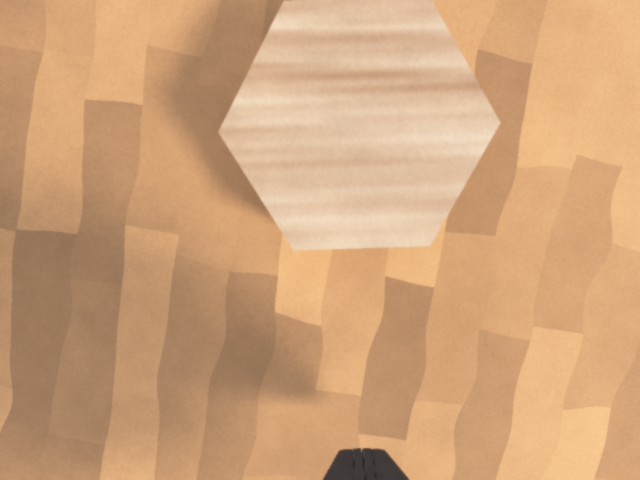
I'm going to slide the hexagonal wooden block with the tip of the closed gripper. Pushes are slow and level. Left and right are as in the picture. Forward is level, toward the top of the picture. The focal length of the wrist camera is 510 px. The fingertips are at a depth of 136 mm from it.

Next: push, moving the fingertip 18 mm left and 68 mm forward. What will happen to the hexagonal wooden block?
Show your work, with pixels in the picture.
The push goes from (361, 455) to (292, 201).
In the picture, it goes mostly up.
The center of mass is at (354, 132).
The push's line passes left of the center of mass.
Pushing up, left of the center of mass, turns it clockwise.
Answer: It slides, and turns clockwise by about 10° (seen from above).
